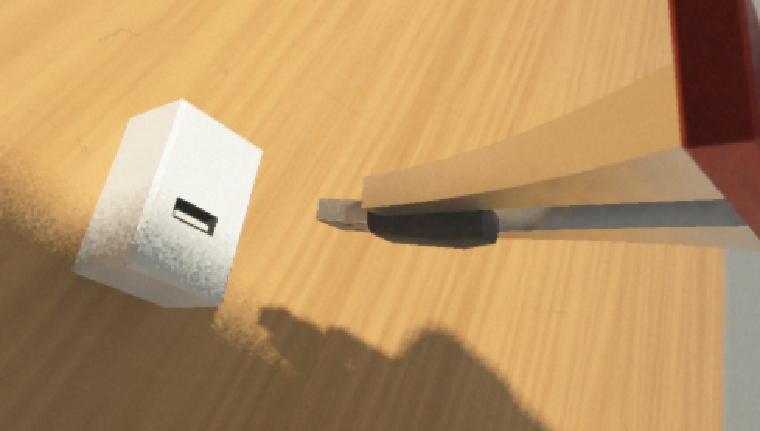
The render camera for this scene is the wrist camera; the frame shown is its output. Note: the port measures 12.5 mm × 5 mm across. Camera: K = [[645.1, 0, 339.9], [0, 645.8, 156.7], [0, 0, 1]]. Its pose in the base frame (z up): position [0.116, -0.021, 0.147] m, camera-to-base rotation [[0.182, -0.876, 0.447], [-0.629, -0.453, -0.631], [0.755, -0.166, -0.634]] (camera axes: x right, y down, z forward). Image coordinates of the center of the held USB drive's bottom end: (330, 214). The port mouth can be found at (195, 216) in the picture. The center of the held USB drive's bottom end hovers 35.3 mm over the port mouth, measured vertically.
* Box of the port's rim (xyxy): [170, 195, 218, 237]
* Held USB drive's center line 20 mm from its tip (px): (422, 220)
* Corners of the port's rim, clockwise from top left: (177, 195), (218, 217), (212, 237), (170, 216)
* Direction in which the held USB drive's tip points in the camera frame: [-0.88, -0.02, 0.47]

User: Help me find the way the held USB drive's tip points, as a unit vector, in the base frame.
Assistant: [0.07, 0.26, -0.96]

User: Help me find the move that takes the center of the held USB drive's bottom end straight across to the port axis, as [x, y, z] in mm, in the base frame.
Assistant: [0.2, 8.0, 0.0]

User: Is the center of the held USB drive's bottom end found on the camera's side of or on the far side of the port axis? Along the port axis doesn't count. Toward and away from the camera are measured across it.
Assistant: Far side

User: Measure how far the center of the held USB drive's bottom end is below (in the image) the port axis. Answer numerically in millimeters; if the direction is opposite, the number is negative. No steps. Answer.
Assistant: +4.2

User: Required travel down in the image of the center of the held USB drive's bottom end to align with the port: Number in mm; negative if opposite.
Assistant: -4.2

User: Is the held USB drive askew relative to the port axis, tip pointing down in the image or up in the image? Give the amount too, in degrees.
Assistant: 11° up

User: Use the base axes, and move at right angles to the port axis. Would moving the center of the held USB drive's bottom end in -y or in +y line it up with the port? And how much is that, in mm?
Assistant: 8.0 mm +y

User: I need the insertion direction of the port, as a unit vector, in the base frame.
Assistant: [0.00, 0.00, -1.00]

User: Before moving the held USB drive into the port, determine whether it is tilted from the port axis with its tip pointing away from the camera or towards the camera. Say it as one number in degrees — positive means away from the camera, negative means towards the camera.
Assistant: -11

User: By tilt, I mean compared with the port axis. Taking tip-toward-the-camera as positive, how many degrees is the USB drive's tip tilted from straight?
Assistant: 11 degrees

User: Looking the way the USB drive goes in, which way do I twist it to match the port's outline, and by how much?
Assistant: Clockwise, 12°
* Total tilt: 16°
